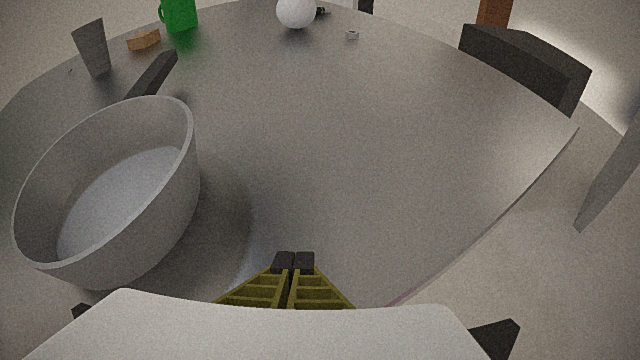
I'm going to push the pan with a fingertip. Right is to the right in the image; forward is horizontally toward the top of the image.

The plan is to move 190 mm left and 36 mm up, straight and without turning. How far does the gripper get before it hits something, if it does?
About 66 mm

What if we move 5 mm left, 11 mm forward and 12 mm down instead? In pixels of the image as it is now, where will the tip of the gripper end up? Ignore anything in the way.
(288, 256)

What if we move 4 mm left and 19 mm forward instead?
(289, 232)
